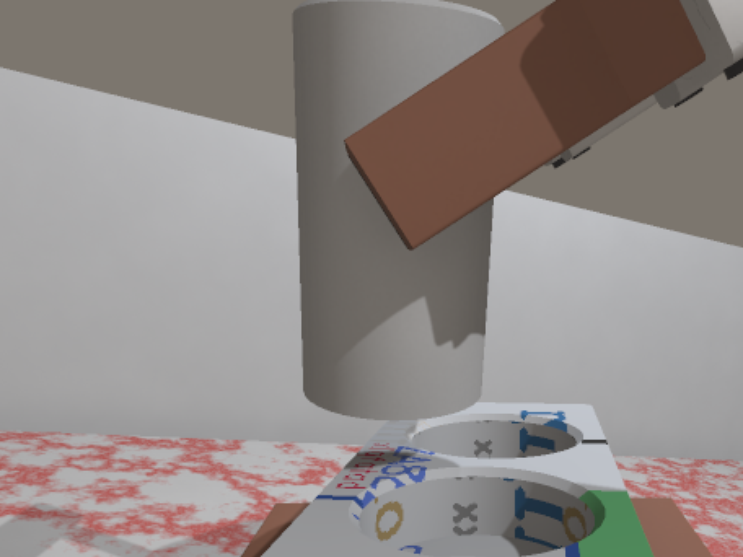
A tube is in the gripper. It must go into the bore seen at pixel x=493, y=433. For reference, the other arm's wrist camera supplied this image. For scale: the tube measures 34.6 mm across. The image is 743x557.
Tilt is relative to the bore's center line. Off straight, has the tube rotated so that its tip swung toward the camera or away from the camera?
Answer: Away from the camera

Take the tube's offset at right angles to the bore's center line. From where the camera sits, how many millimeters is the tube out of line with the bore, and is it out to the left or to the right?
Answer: 21 mm, to the left

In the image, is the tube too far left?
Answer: Yes

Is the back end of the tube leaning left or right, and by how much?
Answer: Right, 3°

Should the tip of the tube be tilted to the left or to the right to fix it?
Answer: The tip should be tilted to the right.

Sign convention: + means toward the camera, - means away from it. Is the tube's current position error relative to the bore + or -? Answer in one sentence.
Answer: The error is +.
